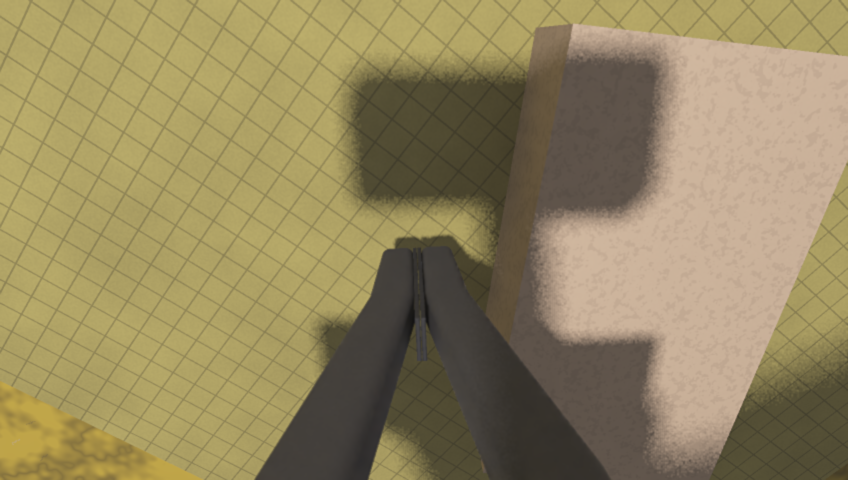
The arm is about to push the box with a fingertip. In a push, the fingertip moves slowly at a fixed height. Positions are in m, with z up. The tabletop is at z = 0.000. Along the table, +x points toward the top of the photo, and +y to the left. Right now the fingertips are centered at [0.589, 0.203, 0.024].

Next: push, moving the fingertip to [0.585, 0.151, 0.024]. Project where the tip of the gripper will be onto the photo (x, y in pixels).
[592, 275]

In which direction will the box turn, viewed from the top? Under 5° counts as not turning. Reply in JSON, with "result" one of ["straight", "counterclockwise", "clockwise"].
{"result": "straight"}
